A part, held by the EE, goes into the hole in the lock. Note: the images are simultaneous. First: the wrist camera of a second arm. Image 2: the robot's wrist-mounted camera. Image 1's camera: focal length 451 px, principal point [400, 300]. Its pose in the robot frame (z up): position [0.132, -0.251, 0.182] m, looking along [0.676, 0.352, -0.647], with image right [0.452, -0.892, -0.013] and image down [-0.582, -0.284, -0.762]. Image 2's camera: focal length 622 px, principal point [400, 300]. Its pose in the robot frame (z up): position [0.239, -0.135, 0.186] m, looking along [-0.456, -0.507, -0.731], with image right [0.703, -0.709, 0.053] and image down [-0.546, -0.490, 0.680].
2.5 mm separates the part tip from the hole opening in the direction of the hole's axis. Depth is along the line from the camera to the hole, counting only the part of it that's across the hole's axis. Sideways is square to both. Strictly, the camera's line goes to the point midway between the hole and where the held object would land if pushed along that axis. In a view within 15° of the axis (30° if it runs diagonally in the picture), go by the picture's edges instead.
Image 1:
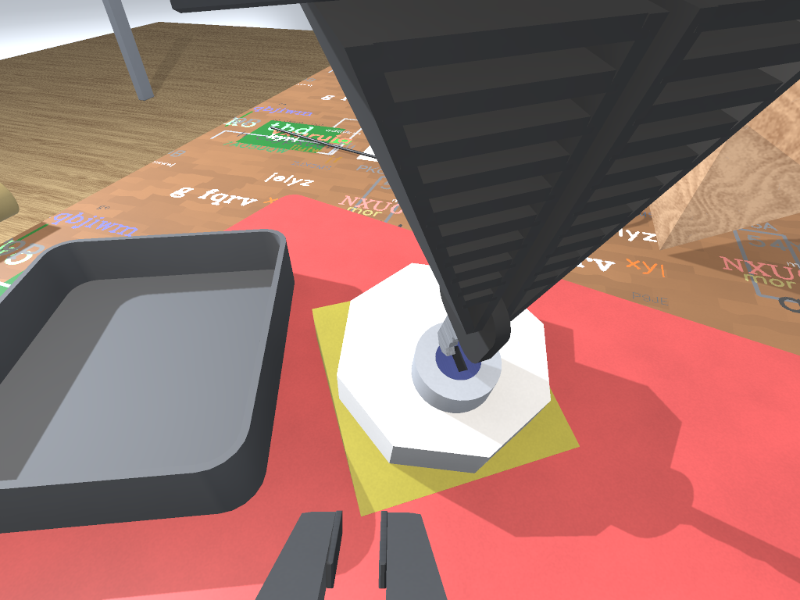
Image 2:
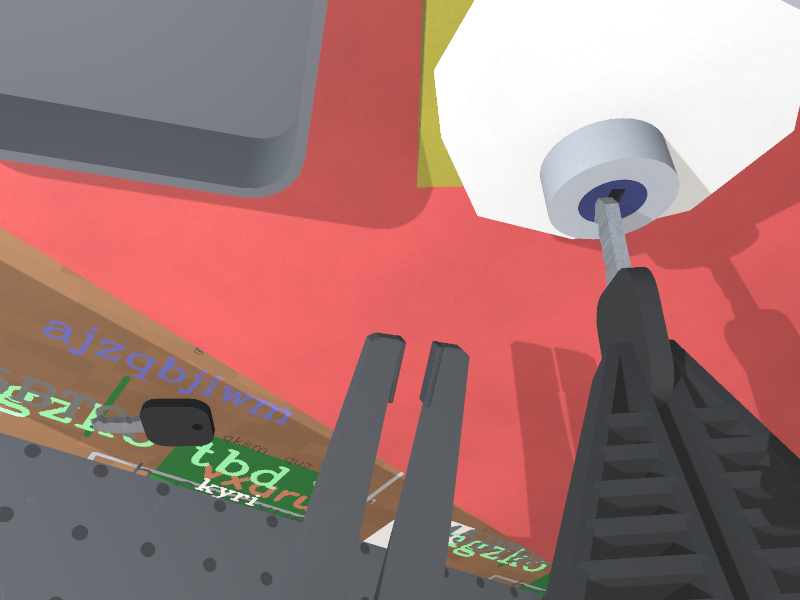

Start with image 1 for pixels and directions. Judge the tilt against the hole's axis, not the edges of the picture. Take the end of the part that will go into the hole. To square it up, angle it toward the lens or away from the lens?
Toward the lens
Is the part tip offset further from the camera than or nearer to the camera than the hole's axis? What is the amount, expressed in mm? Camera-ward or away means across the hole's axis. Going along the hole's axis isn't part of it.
further, 0.6 mm
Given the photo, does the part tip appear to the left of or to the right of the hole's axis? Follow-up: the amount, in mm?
left, 5.1 mm
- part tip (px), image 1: [444, 347]
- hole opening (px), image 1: [458, 358]
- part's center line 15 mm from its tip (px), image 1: [456, 329]
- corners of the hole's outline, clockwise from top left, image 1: [449, 347], [457, 345], [468, 369], [458, 372]
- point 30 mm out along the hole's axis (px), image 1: [480, 305]
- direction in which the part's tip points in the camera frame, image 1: [-0.12, 0.42, 0.90]
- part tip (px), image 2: [603, 200]
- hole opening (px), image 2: [612, 202]
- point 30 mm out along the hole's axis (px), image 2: [647, 328]
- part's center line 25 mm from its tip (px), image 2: [625, 316]
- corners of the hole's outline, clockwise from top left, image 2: [611, 189], [626, 188], [613, 214], [599, 214]
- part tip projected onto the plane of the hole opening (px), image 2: [600, 191]
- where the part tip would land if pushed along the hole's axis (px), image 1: [443, 350]
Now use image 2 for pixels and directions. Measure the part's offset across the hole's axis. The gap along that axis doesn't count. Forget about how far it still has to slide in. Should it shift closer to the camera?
No
